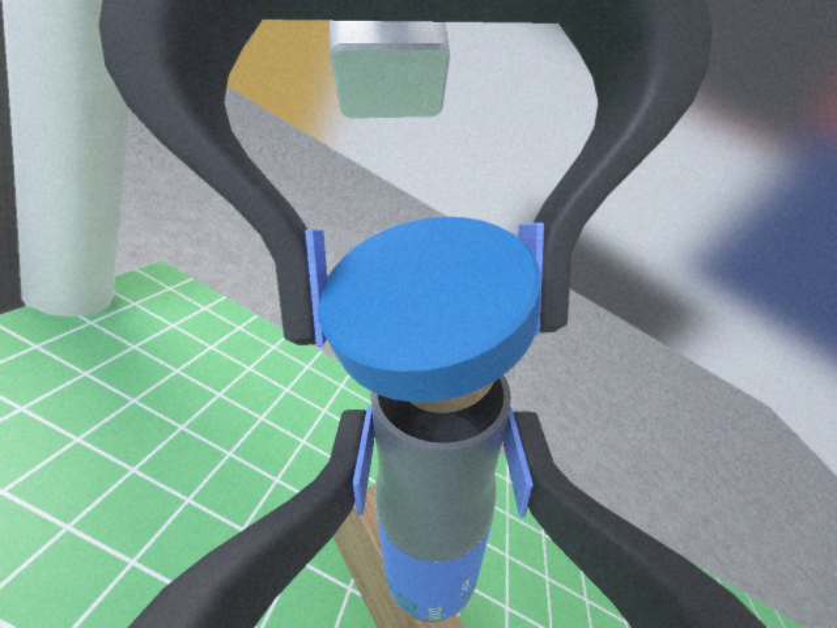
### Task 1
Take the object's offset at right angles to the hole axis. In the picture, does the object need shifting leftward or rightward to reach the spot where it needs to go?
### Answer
It needs shifting leftward.
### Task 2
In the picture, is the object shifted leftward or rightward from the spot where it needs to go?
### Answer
It's shifted rightward.
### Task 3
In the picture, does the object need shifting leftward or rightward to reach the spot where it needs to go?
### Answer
It needs shifting leftward.
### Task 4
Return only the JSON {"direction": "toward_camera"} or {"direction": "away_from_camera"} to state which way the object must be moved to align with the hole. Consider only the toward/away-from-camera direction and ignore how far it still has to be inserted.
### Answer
{"direction": "toward_camera"}
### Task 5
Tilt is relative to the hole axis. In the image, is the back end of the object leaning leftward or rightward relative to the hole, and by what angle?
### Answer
Leftward, 10°
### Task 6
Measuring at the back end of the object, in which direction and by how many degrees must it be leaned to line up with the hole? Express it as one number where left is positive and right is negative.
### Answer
-10°
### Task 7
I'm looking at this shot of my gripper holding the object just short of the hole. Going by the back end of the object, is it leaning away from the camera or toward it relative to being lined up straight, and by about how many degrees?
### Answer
Toward the camera, 10°
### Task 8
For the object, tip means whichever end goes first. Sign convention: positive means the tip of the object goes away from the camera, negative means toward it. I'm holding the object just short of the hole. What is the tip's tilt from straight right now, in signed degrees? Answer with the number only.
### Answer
10
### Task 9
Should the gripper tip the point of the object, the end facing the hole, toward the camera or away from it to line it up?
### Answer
Toward the camera
